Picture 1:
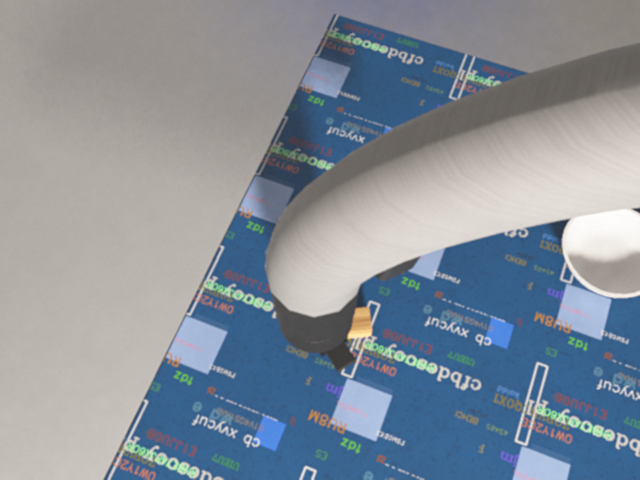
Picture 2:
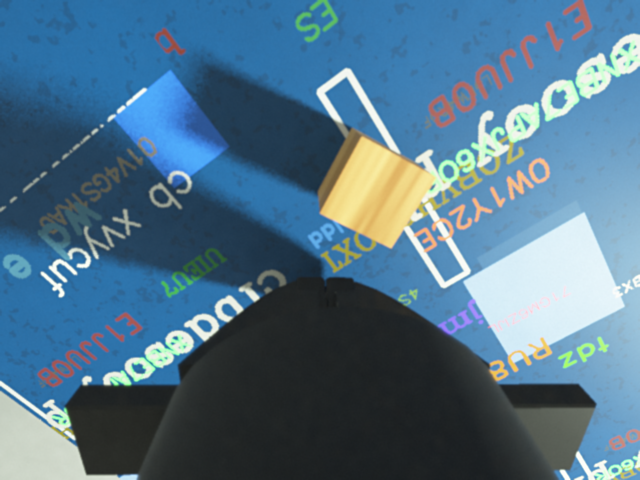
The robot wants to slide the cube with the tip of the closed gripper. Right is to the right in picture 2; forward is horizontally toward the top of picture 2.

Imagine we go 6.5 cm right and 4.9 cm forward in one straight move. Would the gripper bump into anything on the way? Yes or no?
Yes
